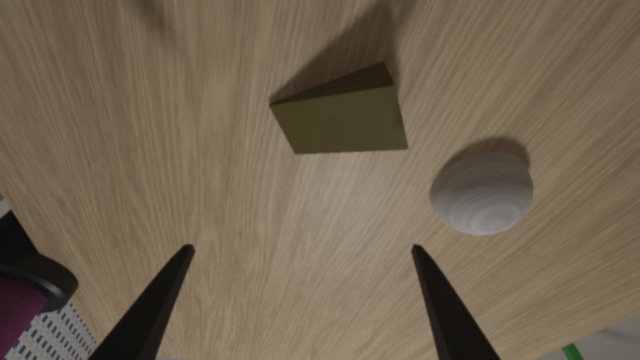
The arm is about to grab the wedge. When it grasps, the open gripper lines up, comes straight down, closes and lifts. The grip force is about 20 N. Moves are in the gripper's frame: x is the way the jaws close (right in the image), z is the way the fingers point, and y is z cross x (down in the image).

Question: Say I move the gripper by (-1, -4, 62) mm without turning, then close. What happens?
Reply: A finger catches its edge, and pushes it aside.

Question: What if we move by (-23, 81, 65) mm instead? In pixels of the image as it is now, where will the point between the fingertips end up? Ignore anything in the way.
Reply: (282, 240)

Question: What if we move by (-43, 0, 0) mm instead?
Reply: (203, 247)
